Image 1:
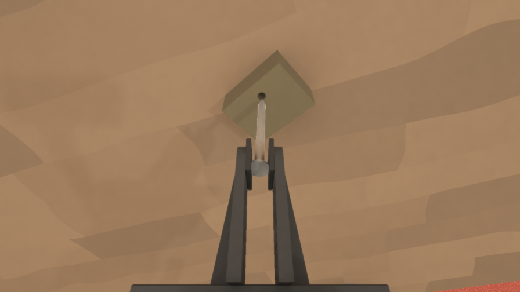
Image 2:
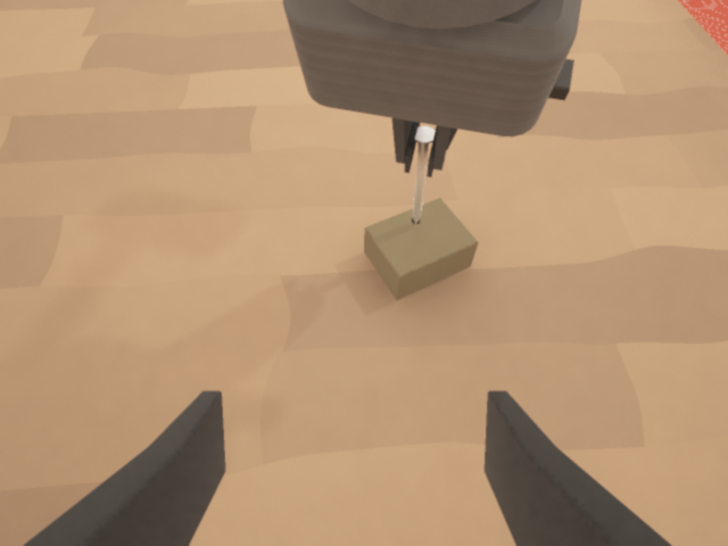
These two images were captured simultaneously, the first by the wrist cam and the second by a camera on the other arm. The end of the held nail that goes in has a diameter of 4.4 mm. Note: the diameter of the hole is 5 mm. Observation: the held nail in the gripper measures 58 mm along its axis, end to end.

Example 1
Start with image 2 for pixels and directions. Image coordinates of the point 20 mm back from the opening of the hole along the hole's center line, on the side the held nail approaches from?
[419, 193]
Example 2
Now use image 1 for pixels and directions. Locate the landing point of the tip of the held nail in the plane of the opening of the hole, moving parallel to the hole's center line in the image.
[262, 99]
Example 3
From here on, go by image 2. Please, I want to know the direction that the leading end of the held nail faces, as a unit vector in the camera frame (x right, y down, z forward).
[0.03, 0.56, 0.83]
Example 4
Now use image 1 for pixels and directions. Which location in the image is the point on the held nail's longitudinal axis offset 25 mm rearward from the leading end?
[261, 124]
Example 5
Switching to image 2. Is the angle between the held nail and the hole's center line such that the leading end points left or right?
Right
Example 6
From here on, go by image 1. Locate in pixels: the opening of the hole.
[261, 96]
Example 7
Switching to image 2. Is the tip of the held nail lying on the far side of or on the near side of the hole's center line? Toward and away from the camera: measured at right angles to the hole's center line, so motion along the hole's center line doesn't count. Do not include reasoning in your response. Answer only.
Near side
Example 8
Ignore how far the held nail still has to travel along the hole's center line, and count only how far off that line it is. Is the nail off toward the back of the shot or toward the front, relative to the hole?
Toward the front
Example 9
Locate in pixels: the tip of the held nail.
[415, 223]
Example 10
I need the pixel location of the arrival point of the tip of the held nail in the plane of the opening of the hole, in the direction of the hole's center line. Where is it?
[415, 223]
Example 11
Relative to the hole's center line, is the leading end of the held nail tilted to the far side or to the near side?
Far side
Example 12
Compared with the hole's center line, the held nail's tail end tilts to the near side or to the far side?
Near side
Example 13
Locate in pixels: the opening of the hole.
[415, 220]
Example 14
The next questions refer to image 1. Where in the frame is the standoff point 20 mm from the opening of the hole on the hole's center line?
[261, 114]
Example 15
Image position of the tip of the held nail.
[262, 99]
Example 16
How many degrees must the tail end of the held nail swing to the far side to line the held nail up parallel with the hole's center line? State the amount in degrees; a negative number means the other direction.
-2
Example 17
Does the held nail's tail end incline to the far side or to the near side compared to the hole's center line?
Far side
